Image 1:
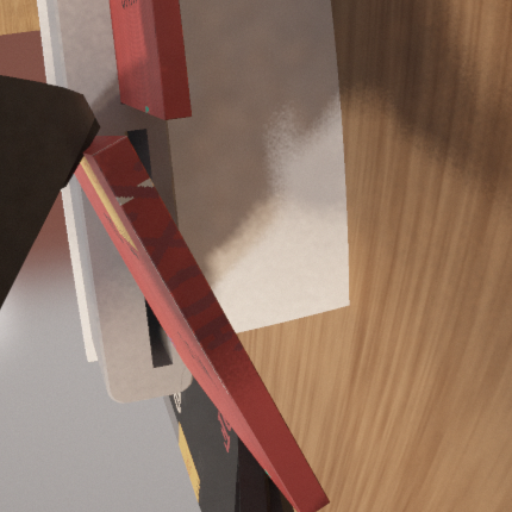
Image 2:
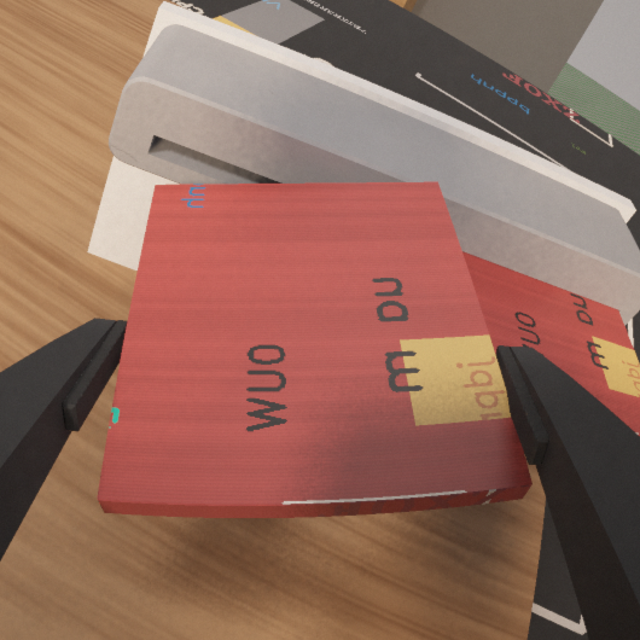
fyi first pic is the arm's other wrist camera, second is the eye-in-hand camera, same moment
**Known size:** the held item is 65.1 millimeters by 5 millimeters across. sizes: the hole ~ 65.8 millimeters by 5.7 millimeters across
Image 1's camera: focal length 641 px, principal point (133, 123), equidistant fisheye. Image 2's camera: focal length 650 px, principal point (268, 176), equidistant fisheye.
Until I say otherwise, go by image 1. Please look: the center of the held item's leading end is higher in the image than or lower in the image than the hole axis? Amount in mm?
Higher, 2 mm

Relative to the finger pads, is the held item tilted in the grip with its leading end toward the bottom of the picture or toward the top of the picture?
Down

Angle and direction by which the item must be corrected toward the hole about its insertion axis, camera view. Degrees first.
21° clockwise

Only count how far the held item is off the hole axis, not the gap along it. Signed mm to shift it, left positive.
-6 mm

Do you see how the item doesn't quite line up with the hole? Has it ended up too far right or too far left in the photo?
It's ended up too far left.

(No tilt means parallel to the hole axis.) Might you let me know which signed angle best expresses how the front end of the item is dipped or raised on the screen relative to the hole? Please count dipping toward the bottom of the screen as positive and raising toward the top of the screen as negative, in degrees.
+7°

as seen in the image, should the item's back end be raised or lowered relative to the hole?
it should be lowered.

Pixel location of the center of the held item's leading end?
(131, 255)

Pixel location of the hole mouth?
(150, 255)

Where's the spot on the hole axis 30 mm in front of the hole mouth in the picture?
(178, 296)

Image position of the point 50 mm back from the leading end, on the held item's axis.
(180, 306)

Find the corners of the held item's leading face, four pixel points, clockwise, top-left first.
(58, 145), (76, 135), (200, 353), (183, 362)

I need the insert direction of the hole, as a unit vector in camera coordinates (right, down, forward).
[-0.18, -0.10, 0.98]

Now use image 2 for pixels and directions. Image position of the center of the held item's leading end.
(297, 191)

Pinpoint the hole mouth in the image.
(280, 193)

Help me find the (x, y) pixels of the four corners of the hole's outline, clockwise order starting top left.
(153, 134), (407, 230), (397, 246), (147, 153)

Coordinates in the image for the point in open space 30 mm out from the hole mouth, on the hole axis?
(267, 277)

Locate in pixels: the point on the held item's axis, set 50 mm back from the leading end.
(310, 368)

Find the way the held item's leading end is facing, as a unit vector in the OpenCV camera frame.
[-0.01, -0.59, 0.81]

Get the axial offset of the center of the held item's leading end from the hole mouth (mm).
5 mm

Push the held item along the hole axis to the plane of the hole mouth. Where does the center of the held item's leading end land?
(299, 179)

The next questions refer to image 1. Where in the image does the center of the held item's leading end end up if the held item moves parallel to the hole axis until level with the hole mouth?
(128, 249)
